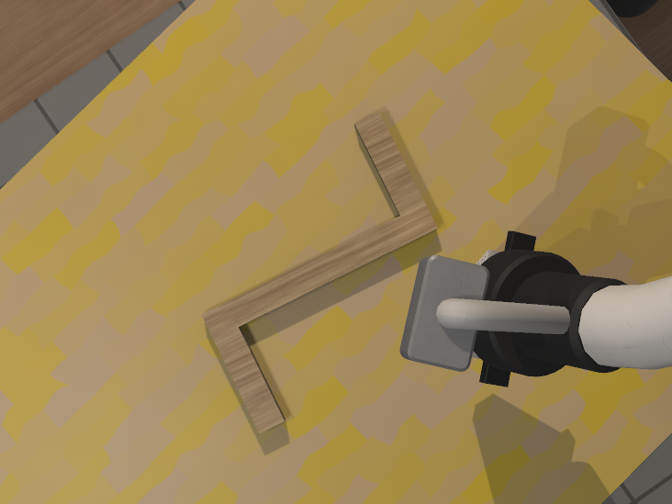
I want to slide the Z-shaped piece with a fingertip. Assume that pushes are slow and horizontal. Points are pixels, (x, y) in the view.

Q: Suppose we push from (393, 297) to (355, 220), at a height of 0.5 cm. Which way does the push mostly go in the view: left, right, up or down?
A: up

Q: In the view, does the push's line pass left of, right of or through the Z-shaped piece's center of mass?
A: Right of it

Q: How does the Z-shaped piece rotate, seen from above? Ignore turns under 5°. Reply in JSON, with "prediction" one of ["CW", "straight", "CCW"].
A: {"prediction": "CCW"}
